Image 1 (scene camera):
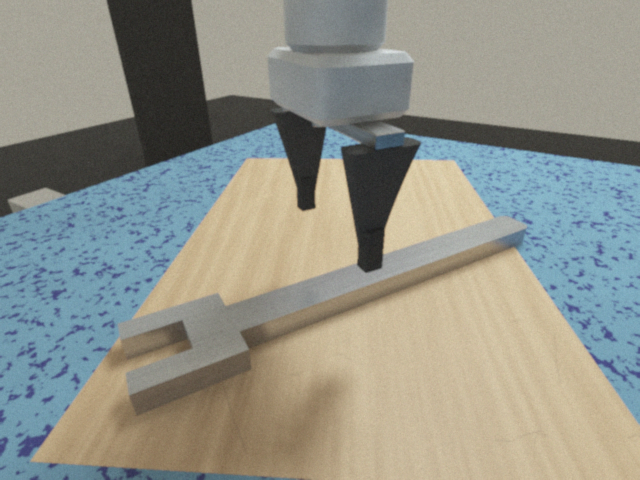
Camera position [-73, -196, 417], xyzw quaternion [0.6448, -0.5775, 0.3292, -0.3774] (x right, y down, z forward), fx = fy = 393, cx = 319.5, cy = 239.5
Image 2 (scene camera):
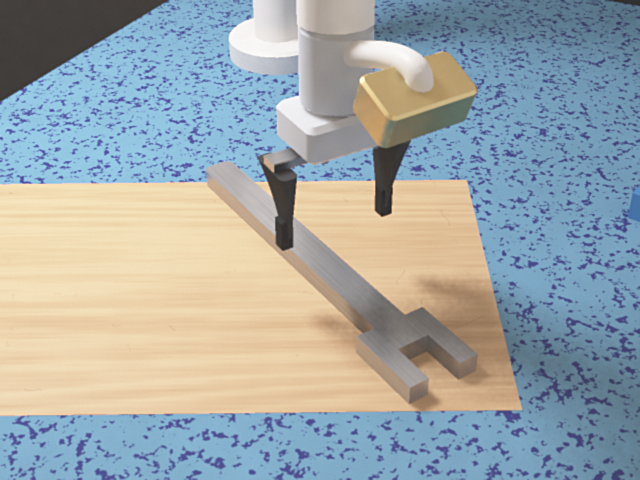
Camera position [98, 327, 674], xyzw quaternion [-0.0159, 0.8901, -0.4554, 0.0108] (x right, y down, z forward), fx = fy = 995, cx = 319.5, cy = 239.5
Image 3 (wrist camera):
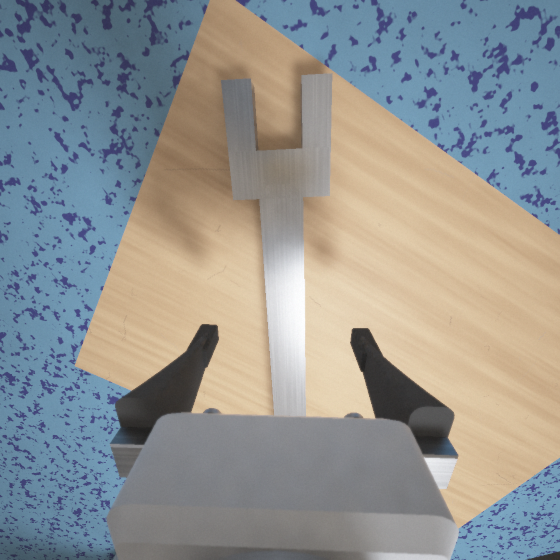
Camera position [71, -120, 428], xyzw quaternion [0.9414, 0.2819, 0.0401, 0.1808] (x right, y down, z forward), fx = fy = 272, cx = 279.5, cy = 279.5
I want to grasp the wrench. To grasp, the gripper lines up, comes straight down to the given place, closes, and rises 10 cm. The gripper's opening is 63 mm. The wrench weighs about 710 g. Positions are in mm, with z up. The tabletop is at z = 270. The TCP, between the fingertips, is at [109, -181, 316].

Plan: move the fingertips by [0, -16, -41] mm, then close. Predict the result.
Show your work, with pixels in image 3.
Open fingertips: [221, 314] and [320, 317]
Their height above the table: 5 mm
Way in: clear.
The fingers overlap it by 8 mm from their tips.
Width at the pads: 22 mm
Once gripped, the pads press on it head-on.
Weight: about 710 g
Center of mass: [286, 314], 2 mm horizontally from the middle of where it's gripped
The pads can hold that.
Answer: It's held firmly, and lifts cleanly.

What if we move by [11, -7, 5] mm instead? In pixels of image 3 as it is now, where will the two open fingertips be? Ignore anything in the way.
[230, 359] and [362, 362]

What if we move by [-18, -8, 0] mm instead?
[178, 326] and [310, 329]

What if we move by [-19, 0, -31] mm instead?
[202, 286] and [312, 289]

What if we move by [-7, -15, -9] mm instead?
[197, 337] and [318, 340]

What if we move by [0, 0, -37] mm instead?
[233, 299] and [337, 301]

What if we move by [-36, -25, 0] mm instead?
[129, 334] and [259, 337]
